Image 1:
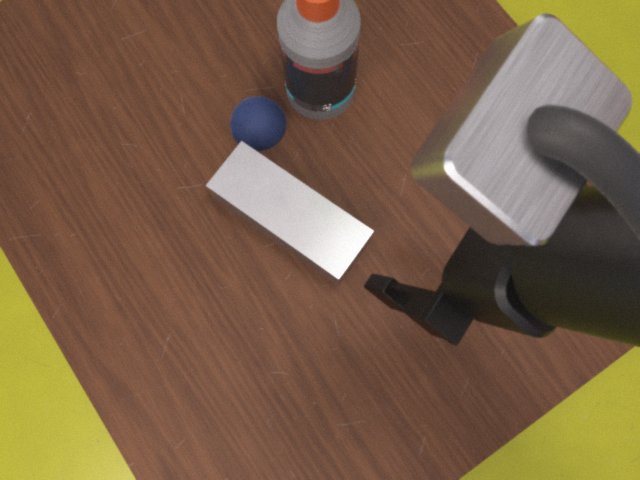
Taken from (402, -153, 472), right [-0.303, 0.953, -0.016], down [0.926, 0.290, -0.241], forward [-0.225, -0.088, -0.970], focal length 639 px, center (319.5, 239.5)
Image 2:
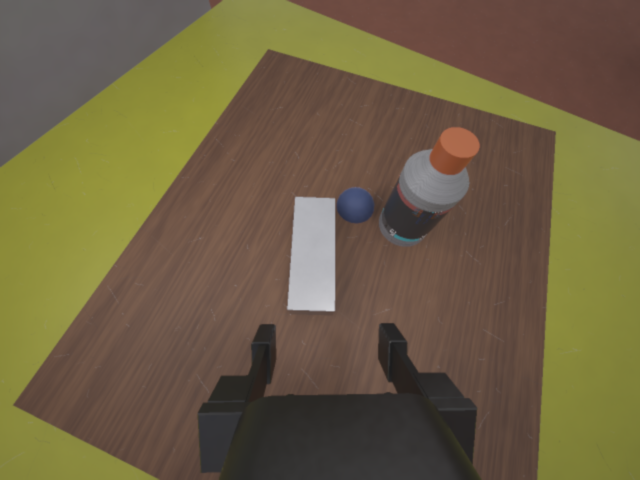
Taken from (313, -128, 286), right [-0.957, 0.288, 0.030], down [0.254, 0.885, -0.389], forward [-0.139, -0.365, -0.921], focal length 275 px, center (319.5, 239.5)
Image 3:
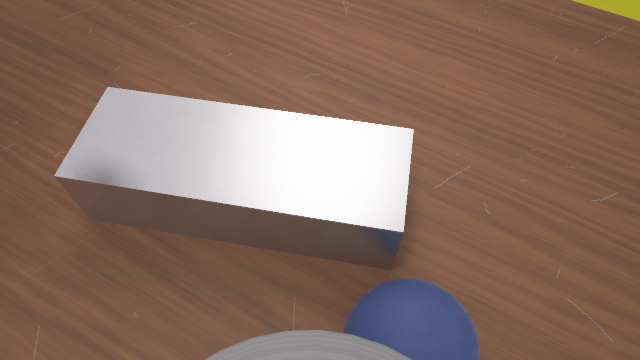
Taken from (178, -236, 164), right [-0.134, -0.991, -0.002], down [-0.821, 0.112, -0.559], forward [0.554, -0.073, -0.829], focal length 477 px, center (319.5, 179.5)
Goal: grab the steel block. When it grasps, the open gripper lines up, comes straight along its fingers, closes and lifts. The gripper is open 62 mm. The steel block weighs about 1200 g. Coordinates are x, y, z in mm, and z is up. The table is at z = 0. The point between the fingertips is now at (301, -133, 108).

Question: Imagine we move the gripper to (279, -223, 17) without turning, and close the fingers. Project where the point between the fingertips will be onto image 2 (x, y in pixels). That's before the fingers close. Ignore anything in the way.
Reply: (316, 251)

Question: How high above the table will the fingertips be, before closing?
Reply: 17 mm

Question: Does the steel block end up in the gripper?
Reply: Yes
